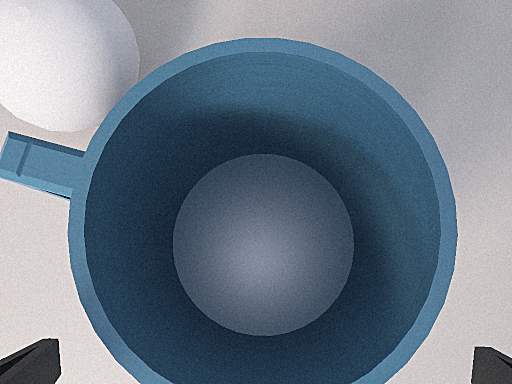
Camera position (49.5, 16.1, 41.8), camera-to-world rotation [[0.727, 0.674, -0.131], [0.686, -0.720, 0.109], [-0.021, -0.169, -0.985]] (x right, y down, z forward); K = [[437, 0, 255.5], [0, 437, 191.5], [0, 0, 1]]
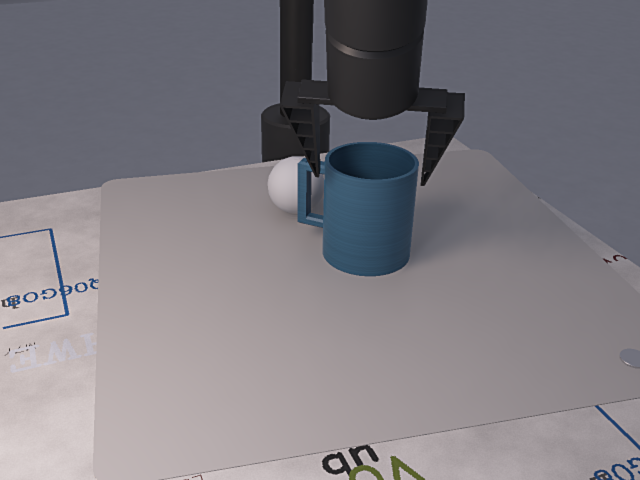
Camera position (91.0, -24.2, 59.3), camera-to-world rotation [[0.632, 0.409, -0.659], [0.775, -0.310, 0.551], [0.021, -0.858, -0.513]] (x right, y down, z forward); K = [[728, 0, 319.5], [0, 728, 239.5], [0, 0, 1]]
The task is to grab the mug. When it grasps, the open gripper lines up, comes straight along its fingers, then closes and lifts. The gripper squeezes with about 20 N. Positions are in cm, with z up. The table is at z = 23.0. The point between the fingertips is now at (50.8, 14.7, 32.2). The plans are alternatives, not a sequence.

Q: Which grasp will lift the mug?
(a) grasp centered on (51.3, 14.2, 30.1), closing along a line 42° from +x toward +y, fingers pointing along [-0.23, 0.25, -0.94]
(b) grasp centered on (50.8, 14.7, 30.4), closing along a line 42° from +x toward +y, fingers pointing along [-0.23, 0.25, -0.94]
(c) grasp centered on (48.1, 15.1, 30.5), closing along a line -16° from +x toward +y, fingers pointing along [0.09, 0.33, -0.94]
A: (c)

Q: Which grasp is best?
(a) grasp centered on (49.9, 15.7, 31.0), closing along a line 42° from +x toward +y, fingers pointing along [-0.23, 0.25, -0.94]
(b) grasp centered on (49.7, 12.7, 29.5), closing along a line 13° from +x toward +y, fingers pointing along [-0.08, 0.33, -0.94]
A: (a)

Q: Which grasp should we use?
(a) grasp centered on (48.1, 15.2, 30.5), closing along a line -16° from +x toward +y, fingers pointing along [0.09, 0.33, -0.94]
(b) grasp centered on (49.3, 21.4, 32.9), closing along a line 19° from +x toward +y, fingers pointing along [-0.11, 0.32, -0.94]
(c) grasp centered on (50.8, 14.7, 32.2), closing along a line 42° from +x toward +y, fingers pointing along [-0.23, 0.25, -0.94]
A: (a)

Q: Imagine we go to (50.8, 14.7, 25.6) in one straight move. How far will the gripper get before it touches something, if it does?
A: All the way
